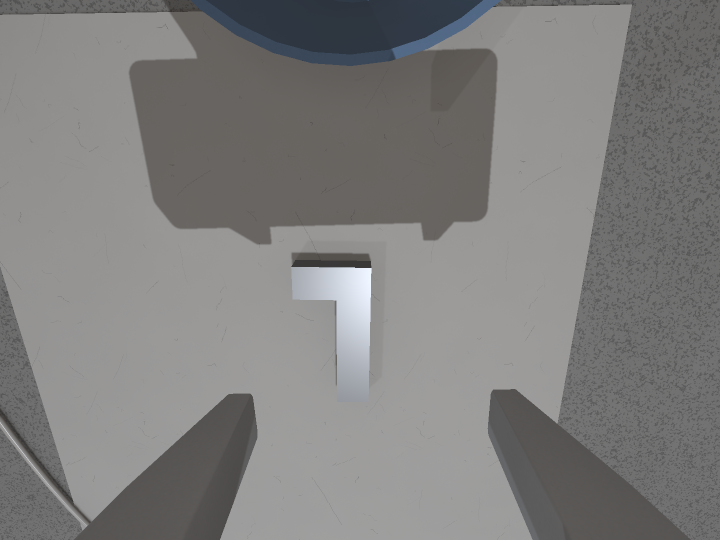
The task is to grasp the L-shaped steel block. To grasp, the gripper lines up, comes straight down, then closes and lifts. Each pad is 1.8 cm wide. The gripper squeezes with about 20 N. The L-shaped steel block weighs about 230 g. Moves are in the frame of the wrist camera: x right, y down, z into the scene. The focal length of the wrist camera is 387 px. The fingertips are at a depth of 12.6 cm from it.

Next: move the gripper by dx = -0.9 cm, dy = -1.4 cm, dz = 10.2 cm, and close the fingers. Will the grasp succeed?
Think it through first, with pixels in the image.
Open fingertips: (287, 326) and (416, 323)
Their height above the table: 1.0 cm
Way in: clear.
The fingers overlap it by 0.4 cm from their tips.
Width at the pads: 1.9 cm
Once gripped, the pads press on it head-on.
Weight: about 230 g
Center of mass: (345, 322), 0.5 cm horizontally from the middle of where it's gripped
The pads can hold that.
Answer: Yes.

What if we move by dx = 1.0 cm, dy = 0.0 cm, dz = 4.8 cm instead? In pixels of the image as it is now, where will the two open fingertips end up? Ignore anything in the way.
(306, 374) and (475, 371)

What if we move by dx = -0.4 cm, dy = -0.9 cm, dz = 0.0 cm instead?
(242, 386) and (475, 382)

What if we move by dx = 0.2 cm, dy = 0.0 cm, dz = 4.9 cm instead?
(289, 374) and (457, 371)

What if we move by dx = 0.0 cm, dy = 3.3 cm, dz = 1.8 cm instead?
(268, 484) and (472, 482)

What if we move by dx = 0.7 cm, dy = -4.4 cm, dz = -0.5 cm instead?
(273, 281) and (516, 276)

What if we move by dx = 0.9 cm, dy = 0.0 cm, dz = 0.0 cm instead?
(284, 414) and (518, 411)

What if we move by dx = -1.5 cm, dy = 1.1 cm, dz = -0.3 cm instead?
(205, 452) and (443, 449)
